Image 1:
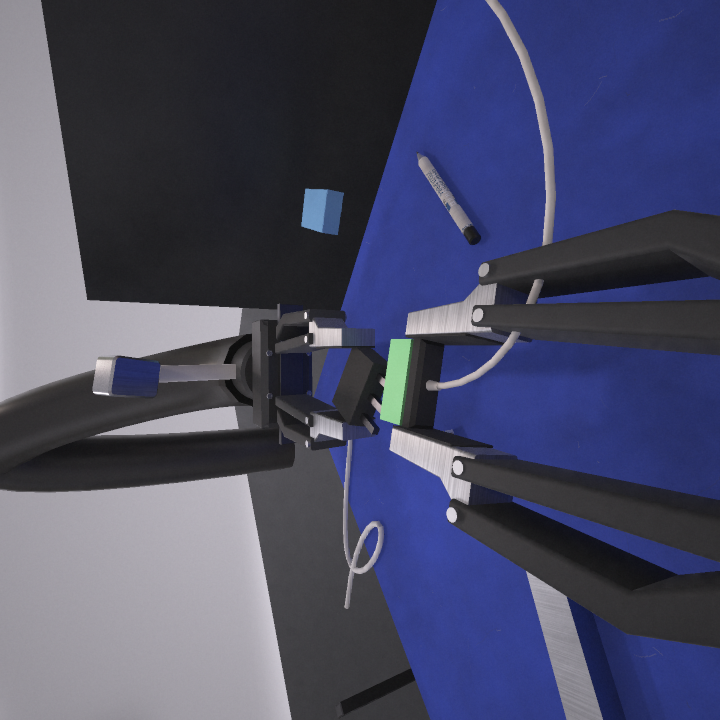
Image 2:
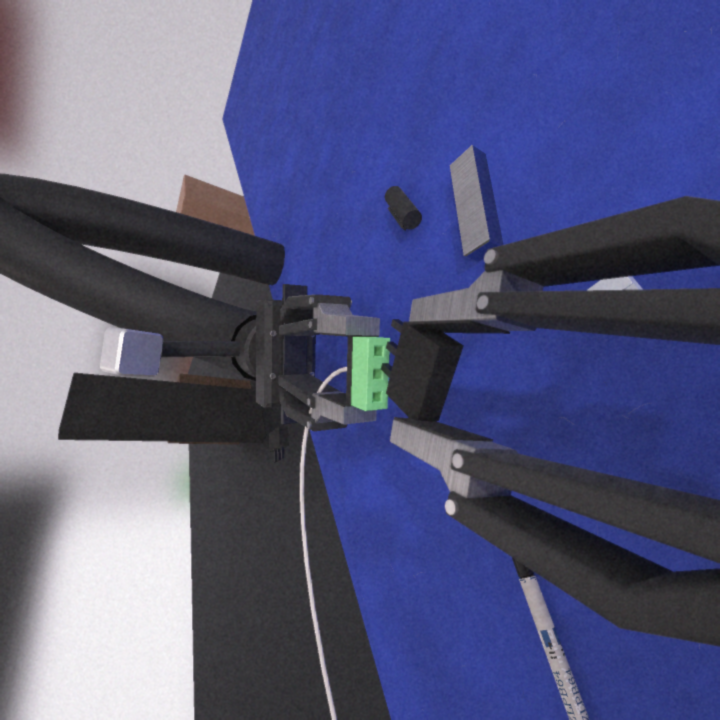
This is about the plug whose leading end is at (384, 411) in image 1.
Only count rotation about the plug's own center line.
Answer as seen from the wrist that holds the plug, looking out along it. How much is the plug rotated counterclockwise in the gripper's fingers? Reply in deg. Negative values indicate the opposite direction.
12
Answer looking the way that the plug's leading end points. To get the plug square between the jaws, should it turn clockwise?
yes
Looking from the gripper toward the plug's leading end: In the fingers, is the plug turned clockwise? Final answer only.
no
